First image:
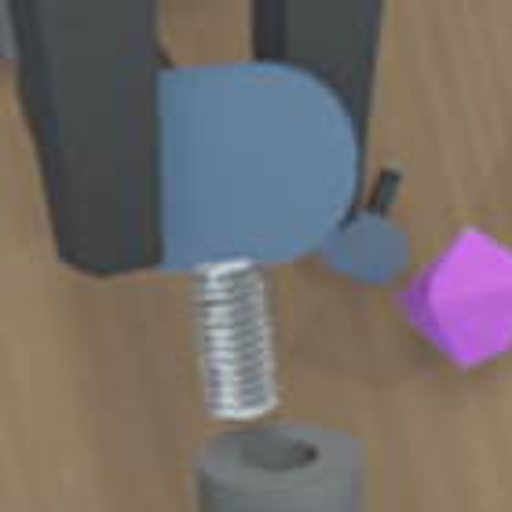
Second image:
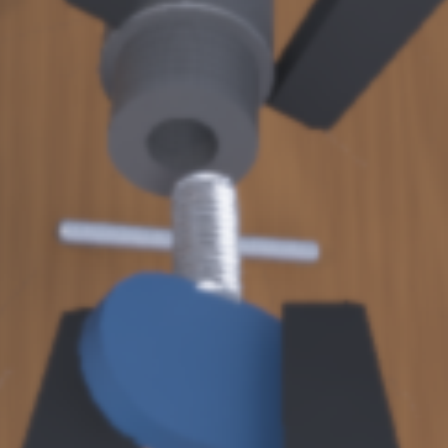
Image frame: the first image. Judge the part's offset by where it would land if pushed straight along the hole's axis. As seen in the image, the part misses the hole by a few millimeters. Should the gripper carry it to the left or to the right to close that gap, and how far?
To the right, 3 mm
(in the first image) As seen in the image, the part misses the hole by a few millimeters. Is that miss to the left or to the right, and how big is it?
To the left, 3 mm
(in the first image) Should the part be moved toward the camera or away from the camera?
toward the camera
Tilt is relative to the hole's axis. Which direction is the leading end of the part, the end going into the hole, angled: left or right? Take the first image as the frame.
right
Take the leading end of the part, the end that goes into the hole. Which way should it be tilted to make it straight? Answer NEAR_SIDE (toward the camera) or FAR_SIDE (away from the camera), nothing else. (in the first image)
FAR_SIDE
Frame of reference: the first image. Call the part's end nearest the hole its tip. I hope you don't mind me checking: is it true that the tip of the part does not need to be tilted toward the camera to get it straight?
Yes
